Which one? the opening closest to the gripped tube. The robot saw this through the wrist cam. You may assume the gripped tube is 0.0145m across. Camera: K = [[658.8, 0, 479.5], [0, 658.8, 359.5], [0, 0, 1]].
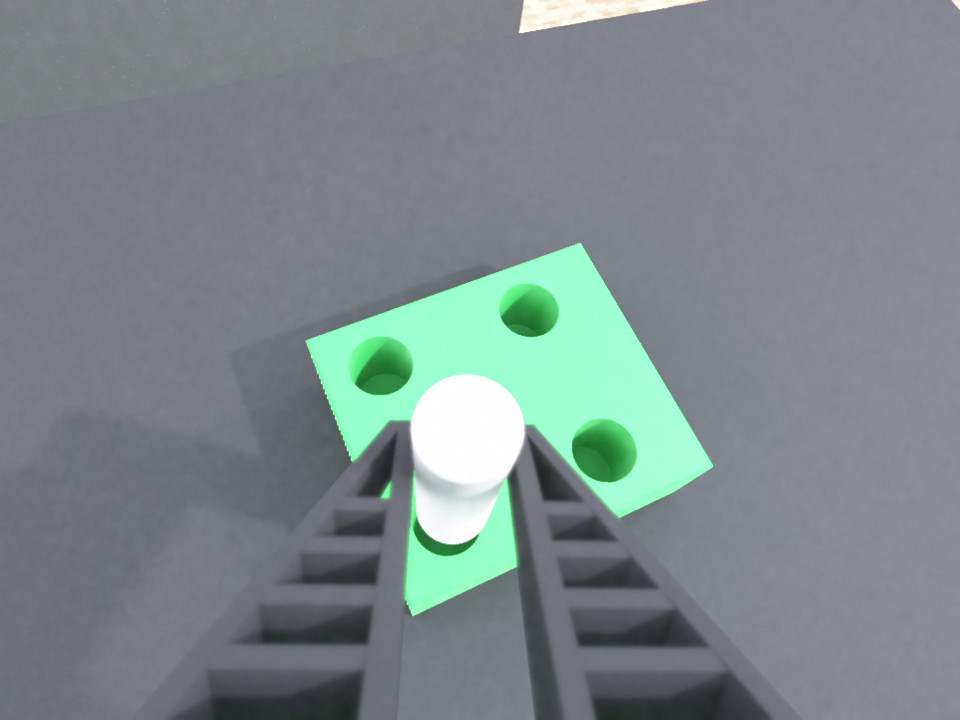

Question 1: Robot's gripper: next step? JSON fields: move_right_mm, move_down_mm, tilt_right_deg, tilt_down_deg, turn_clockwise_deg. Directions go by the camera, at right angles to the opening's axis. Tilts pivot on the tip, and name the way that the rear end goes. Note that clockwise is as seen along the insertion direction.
{"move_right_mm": -0.6, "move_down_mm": 0.0, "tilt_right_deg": 0, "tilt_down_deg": 0, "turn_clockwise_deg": 0}
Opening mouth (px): (447, 519)
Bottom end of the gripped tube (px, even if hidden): (452, 508)
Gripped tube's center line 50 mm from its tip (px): (466, 433)
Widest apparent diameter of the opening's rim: 72 px
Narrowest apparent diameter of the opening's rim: 70 px
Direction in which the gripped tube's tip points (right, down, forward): [-0.08, 0.41, 0.91]
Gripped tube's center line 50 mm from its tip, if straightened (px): (467, 433)
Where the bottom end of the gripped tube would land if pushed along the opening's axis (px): (449, 519)
